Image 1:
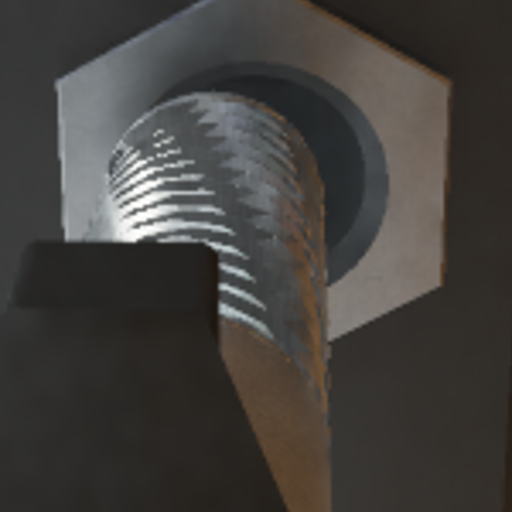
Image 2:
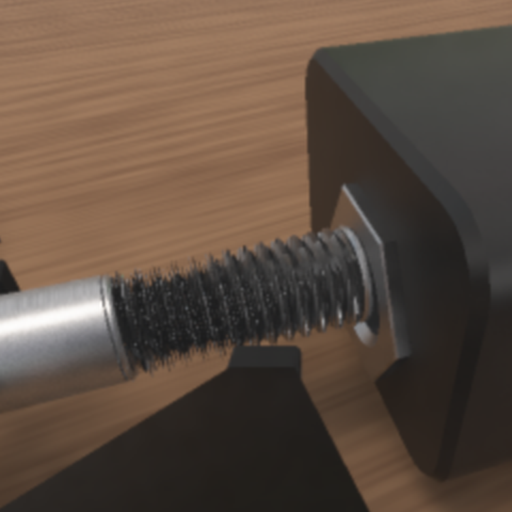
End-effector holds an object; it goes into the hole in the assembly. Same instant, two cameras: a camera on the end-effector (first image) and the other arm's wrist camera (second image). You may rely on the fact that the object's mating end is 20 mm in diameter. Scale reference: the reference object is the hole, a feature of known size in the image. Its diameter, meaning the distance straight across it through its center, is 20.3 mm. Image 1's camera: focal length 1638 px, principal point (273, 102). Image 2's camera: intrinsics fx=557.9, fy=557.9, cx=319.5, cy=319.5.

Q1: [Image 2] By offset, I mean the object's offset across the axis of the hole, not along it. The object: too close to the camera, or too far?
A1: Too close
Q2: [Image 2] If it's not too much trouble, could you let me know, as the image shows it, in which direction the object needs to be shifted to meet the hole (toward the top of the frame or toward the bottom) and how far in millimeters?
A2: Toward the bottom of the frame, 3 mm
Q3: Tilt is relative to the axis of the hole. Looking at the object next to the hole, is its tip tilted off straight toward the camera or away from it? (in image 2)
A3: Its tip is tilted off away from the camera.
